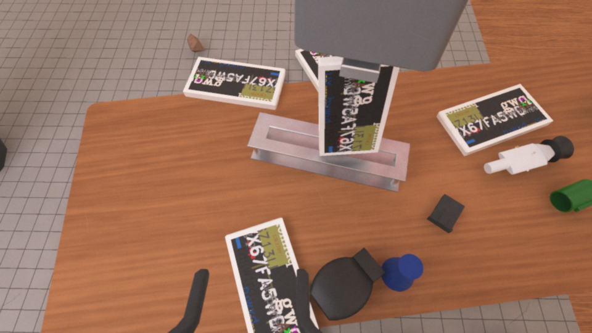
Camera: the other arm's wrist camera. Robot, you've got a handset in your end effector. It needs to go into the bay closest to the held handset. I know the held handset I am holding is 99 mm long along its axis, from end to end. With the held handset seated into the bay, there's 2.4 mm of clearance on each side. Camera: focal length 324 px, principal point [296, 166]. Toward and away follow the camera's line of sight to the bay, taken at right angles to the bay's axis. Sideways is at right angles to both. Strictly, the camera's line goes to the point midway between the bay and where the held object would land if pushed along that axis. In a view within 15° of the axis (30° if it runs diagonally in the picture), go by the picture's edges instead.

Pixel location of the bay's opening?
[364, 153]
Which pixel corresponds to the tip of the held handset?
[348, 151]
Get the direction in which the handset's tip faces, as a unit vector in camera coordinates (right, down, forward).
[0.07, 0.53, 0.84]
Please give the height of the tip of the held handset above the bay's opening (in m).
0.002 m
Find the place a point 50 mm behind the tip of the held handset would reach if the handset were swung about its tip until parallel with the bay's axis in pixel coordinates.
[357, 117]
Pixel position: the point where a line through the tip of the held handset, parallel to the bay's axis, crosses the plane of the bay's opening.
[347, 152]
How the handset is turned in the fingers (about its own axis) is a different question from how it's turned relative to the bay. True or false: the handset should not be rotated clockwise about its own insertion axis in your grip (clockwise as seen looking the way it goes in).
False
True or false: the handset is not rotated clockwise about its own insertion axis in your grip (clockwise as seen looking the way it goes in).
True
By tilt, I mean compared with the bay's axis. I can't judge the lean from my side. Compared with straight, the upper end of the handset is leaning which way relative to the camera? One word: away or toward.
away
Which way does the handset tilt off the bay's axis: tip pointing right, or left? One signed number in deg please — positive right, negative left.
5
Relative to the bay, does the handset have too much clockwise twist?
No.
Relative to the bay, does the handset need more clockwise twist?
Yes.
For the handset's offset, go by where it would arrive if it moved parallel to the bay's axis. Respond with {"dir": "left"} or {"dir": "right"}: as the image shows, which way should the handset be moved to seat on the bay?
{"dir": "right"}
